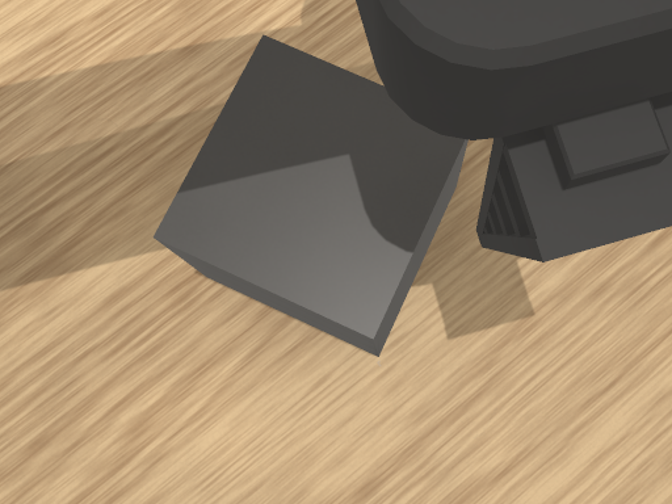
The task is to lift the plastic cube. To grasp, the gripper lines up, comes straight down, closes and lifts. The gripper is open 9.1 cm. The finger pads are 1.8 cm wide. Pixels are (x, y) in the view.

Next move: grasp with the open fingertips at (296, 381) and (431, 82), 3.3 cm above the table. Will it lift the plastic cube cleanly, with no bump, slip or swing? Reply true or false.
true
